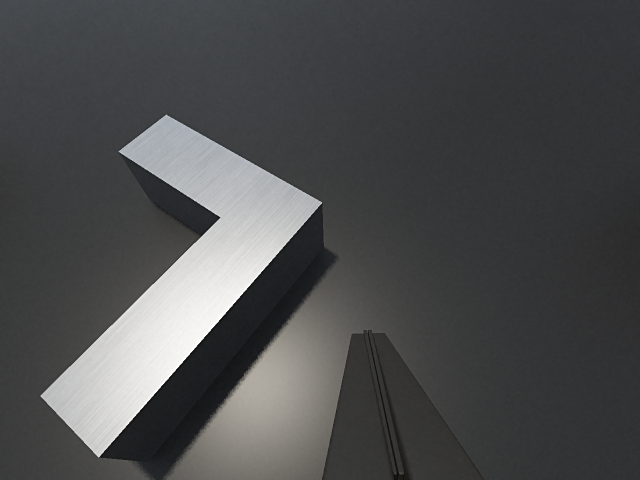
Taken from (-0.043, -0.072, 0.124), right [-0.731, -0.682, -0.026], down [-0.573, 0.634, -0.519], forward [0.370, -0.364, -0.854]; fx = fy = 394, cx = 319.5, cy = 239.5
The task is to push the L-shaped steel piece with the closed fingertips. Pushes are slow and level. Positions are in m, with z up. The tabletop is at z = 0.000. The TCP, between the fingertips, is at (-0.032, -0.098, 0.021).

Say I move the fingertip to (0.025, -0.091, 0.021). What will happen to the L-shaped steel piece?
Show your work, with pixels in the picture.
The push goes from (367, 358) to (207, 248).
In the picture, it goes mostly left.
The center of mass is at (208, 257). Projected to the push's height, it's at (201, 245).
The push's line passes through the center of mass.
Pushing left, through the center of mass, slides it with almost no turn.
Answer: It slides along with almost no turn.
